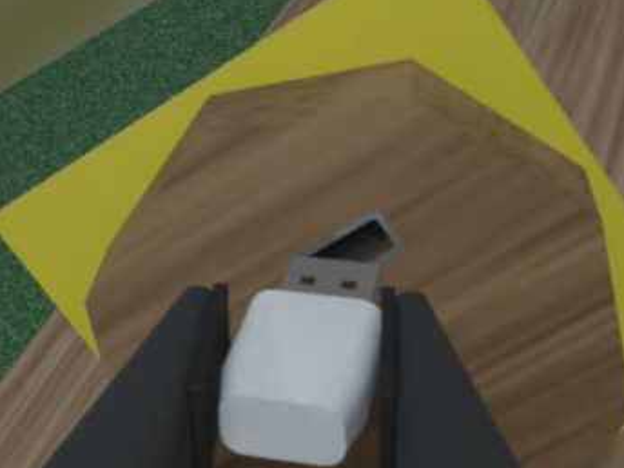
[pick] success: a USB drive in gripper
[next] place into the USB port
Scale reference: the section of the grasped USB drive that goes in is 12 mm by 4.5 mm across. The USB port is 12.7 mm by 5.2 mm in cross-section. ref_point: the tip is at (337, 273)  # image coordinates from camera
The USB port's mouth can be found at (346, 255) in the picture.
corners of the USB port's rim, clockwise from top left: (296, 263), (375, 216), (396, 246), (318, 292)
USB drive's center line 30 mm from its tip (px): (286, 416)
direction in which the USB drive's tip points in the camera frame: [0.26, -0.42, 0.87]
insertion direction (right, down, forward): [0.11, -0.32, 0.94]
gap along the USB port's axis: 4.0 mm
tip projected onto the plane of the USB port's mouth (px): (338, 259)
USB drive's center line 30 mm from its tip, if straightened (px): (328, 396)
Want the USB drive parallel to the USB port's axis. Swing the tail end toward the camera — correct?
yes
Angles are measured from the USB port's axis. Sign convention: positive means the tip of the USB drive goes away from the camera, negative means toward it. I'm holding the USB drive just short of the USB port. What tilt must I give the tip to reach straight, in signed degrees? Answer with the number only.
6.7
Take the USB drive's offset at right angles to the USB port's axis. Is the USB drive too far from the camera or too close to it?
Too far from the camera, by 0.8 mm.
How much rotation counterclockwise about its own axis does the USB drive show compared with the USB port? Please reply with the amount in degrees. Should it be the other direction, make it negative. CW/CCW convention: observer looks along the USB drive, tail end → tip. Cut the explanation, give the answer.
-33.8
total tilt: 11.0 degrees
